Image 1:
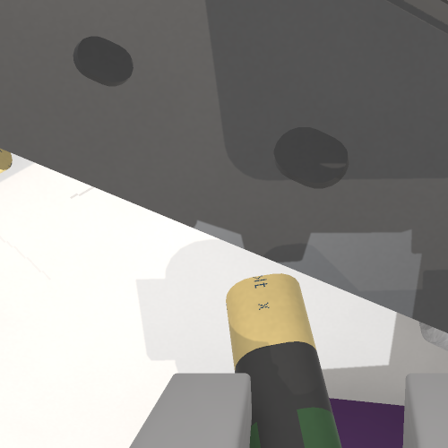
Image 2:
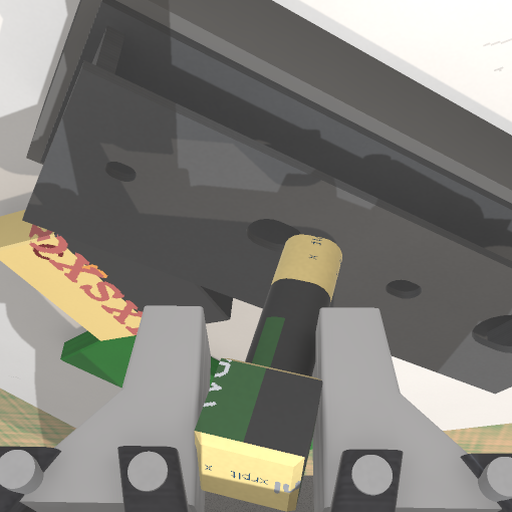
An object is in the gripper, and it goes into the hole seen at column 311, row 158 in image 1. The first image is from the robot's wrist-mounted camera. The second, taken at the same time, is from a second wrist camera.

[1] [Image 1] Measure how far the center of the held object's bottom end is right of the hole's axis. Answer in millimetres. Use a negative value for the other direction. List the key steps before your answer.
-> Tip at (263, 295), hole at (311, 158)
Gap along the axis ≈ 12.7 mm
Pushed straight in, it lands at (265, 239)
Its miss has a component of 48.7 px left
Scale that way ≈ 7.07 px/mm
Offset = 48.7 / 7.07 = 6.9 mm
=> -6.9
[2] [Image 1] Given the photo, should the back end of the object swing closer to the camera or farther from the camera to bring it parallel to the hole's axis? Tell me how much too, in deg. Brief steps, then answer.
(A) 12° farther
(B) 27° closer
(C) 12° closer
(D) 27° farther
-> If it were straight, the object would be seen about 37° from end-on
It's seen about 49° from end-on
Its back end leans 49 - 37 = 12° farther from the camera, so its tip points closer to the camera
=> C
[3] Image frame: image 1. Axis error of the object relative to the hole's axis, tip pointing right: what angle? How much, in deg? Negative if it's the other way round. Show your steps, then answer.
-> Tip at (263, 295)
10 mm back along its center line: (276, 363)
If it were straight, that would be at (261, 352)
The difference has a component of 14.4 px right
At about 9.01 px/mm, that's 14.4 / 9.01 = 1.6 mm
Its back end leans asin(1.6 / 10) = 9° that way, so its tip points left
=> -9
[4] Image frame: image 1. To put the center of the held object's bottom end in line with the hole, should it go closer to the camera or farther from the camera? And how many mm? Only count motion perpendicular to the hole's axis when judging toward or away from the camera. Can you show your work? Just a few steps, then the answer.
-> Image 1: tip at (263, 295), hole at (311, 158)
Image 2: tip at (313, 253), hole at (274, 235)
Let g be the gap along the axis, d the offset away from image 1's camera, and s the offset to the right in image 1
s ≈ -6.9 mm
In image 1 it looks 16.3 mm out along the axis: 0.43 g + 0.9 d + 0.08 s = 16.3
In image 2 it looks 2.2 mm out along the axis: 0.79 g - 0.61 d + 0.03 s = 2.2
Solving: g = 12.8 mm, d = 12.6 mm
=> closer, 12.6 mm
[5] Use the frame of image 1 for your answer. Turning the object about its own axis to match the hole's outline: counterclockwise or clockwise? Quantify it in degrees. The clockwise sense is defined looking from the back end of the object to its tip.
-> clockwise, 29°
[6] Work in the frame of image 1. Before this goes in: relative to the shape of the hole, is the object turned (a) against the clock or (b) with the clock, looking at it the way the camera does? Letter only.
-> a
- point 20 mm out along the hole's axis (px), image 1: (321, 237)
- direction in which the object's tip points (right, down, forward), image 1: [-0.23, -0.52, 0.82]
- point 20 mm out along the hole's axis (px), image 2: (265, 329)
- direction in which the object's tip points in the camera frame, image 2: [0.25, -0.74, 0.62]
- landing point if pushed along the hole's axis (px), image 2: (316, 191)
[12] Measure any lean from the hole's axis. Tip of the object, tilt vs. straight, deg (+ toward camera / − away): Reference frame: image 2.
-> -12°
